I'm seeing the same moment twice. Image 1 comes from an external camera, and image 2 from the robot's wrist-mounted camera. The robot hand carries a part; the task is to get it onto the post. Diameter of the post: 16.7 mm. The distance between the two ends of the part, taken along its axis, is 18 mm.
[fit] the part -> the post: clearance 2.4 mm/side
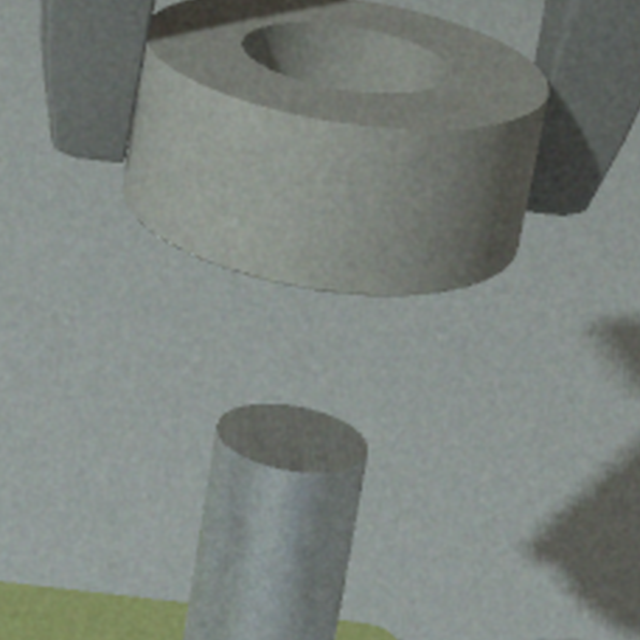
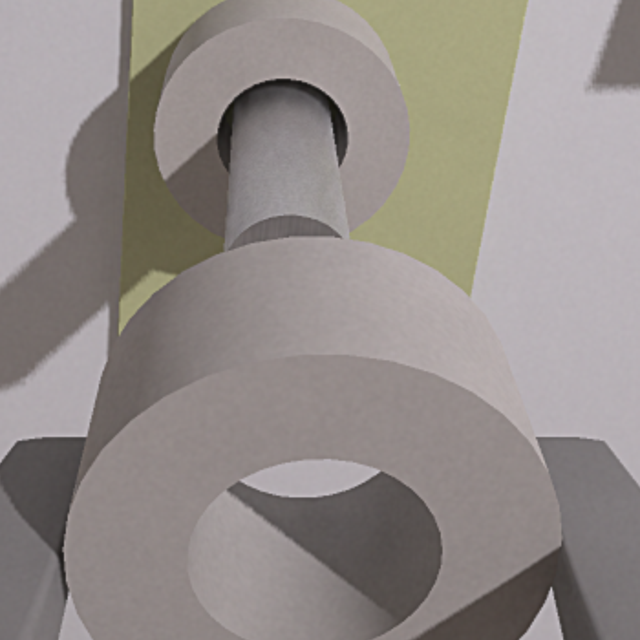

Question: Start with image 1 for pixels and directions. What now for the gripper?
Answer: It's lined up and straight, so guide it straight on.
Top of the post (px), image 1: (292, 437)
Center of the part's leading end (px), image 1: (318, 215)
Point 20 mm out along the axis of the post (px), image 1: (320, 269)
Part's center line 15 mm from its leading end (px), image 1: (341, 81)
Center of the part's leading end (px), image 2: (306, 415)
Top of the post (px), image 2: (288, 273)
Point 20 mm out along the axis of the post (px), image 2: (293, 376)
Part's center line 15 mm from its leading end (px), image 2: (313, 533)
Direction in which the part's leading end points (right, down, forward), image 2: [-0.05, -0.36, 0.93]
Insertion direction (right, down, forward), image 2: [-0.05, -0.36, 0.93]
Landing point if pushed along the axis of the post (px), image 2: (297, 272)
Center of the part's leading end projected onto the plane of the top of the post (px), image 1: (282, 437)
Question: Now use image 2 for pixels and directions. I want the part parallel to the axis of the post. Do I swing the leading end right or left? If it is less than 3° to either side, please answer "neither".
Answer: neither
